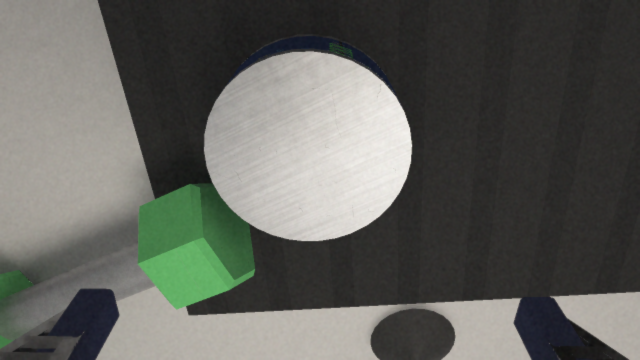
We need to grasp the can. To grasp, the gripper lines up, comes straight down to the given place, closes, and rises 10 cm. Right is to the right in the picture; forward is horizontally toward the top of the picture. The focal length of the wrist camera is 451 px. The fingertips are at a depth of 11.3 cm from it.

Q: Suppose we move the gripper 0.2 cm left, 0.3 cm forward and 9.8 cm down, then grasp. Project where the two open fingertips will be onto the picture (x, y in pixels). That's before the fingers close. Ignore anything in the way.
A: (201, 140) and (428, 144)

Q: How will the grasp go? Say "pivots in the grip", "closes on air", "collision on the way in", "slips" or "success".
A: success

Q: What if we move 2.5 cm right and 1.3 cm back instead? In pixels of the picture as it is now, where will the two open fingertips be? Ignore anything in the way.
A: (220, 340) and (599, 347)

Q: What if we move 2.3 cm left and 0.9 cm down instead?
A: (46, 278) and (418, 285)

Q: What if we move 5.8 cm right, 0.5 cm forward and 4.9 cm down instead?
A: (341, 191) and (635, 196)

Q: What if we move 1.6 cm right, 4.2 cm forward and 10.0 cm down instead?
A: (236, 47) and (484, 52)

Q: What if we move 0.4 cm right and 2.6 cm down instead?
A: (165, 241) and (496, 247)

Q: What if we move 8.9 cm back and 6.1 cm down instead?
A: (211, 353) and (427, 357)

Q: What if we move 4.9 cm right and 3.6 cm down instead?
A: (313, 223) and (625, 229)
